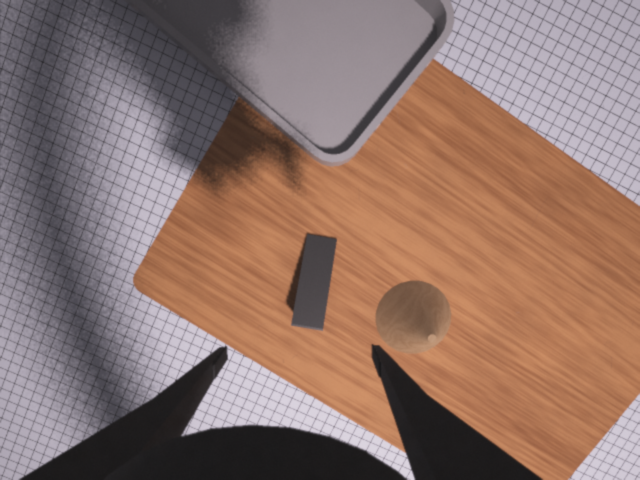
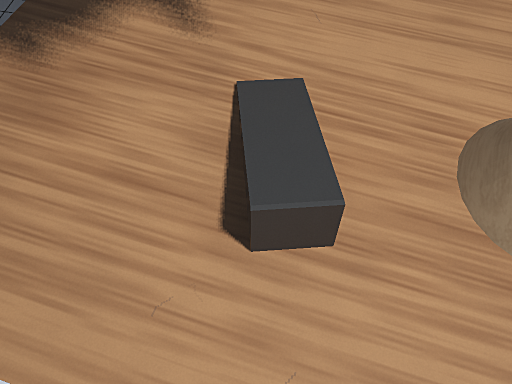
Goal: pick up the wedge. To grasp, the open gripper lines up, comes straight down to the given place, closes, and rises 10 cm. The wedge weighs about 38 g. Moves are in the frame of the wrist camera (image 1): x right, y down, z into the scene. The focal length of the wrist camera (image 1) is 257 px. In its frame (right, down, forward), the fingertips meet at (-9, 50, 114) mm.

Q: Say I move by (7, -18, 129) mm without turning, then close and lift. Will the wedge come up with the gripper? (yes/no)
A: no

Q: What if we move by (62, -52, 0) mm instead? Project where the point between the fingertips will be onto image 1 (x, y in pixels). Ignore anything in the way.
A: (438, 235)

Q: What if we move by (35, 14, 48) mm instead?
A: (361, 340)

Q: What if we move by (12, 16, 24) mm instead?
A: (324, 361)

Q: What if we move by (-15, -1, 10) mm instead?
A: (269, 340)

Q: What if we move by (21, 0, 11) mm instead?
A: (344, 342)

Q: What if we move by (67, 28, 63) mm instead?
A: (403, 352)

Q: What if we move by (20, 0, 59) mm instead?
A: (336, 313)

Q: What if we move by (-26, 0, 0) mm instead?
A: (240, 351)
